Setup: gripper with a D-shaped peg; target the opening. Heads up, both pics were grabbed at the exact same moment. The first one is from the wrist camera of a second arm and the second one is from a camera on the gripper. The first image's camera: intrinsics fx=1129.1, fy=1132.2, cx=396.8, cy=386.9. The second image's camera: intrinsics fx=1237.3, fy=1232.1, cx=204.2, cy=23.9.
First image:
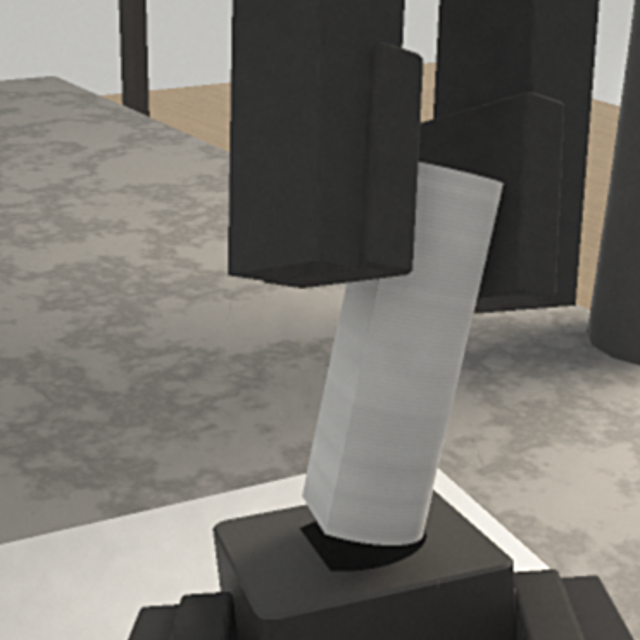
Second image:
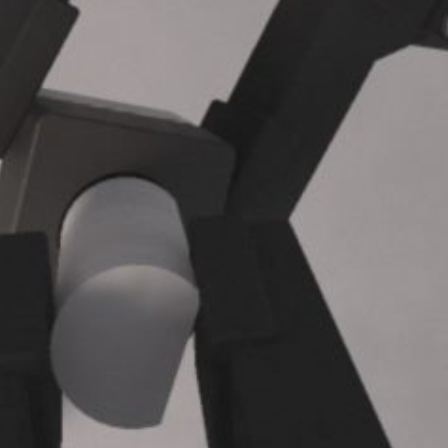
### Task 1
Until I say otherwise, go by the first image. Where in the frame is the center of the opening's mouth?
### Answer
x=354, y=540

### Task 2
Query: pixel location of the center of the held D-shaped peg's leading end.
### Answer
x=352, y=519

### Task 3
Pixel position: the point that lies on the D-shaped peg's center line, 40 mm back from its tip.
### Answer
x=425, y=185

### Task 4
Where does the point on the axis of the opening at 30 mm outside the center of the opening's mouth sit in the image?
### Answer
x=332, y=294

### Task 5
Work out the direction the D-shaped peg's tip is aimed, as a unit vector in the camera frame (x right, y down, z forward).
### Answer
[-0.21, 0.97, 0.15]

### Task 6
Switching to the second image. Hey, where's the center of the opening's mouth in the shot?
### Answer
x=118, y=233

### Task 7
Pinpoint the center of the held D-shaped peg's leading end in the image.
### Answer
x=125, y=239

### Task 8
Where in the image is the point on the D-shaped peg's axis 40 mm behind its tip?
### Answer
x=134, y=340

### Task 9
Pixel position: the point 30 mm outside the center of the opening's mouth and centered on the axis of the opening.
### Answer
x=202, y=309

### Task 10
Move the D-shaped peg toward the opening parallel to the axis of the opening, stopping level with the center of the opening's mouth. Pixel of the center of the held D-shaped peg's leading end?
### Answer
x=118, y=233

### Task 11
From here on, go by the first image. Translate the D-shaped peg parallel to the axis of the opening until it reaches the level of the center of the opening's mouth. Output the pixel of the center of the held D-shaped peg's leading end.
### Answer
x=354, y=540

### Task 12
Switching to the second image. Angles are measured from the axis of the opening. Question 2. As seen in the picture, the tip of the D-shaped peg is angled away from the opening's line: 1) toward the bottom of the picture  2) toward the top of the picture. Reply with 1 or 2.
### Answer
1

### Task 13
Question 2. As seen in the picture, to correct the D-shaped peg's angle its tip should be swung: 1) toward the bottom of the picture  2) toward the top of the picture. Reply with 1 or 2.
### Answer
2

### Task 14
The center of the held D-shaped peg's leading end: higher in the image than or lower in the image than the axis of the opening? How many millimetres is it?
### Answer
0.0 mm

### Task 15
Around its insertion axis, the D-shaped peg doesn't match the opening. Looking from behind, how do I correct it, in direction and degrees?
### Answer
Counter-clockwise by 4°

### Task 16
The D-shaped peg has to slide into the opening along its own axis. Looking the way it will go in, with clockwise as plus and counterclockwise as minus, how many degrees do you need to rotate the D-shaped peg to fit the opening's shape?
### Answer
-4°

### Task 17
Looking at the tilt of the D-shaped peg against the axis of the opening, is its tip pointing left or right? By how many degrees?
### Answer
Right, 17°
